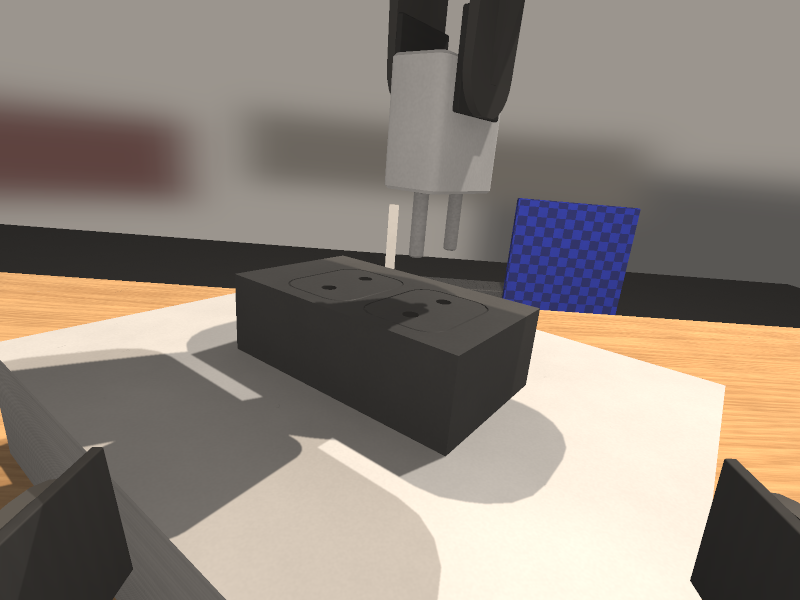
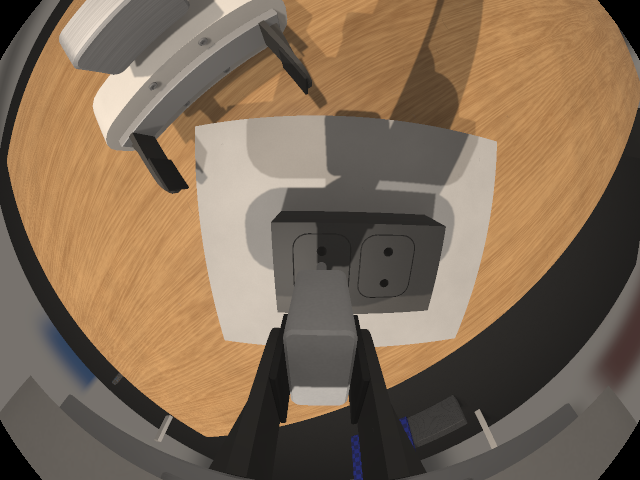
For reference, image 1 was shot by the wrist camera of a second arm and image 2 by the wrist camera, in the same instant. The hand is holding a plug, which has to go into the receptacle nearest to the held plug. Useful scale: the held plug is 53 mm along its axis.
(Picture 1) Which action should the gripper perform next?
It's lined up and straight, so guide it straight in.
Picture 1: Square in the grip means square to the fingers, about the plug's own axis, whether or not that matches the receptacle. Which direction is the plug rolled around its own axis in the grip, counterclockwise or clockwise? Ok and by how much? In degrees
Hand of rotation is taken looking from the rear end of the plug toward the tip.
0.0°
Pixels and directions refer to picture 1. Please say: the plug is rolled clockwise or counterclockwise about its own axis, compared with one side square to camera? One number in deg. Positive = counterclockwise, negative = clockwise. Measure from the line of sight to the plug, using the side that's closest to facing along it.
-32.4
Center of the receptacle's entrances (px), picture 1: (427,307)
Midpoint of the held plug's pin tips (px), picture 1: (433,252)
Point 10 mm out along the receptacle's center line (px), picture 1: (431,278)
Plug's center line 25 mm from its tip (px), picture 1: (442,169)
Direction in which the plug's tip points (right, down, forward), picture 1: [-0.09, 0.95, 0.30]
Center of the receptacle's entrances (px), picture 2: (321,267)
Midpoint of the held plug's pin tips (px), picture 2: (321,284)
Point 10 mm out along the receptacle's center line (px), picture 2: (321,276)
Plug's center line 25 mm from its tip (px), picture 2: (320,317)
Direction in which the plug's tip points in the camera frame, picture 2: [0.01, -0.32, 0.95]
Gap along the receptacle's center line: 18.1 mm
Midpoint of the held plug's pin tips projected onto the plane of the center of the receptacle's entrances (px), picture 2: (321,267)
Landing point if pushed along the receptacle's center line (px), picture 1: (427,307)
